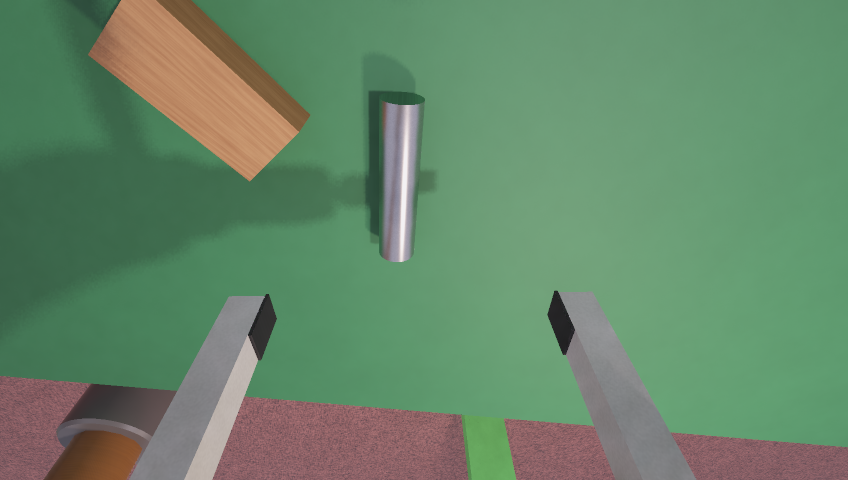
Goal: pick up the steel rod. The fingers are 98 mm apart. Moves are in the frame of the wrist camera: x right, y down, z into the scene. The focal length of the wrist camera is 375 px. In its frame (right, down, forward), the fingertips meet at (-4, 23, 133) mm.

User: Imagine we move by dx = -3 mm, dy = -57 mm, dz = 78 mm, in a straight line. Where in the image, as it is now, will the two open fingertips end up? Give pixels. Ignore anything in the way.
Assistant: (324, 178) and (499, 177)

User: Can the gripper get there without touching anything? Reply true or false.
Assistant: true

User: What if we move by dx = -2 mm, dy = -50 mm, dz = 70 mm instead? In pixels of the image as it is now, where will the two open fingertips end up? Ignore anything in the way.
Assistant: (321, 190) and (503, 189)

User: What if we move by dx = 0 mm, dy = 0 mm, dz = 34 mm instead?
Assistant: (304, 292) and (524, 289)

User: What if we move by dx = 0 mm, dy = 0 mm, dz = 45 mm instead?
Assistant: (311, 289) and (518, 286)

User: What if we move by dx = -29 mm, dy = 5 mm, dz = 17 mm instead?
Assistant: (216, 310) and (463, 307)

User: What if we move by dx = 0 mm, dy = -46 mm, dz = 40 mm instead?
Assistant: (308, 190) and (521, 189)

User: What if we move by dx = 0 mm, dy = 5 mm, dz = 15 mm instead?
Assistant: (288, 313) and (537, 309)

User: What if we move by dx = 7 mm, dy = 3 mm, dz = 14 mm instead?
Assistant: (306, 306) and (556, 302)
